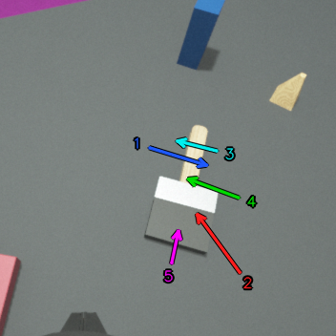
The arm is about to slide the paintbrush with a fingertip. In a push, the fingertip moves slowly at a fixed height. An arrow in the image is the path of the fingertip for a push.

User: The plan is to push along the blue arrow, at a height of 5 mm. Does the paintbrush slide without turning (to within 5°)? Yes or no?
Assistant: No
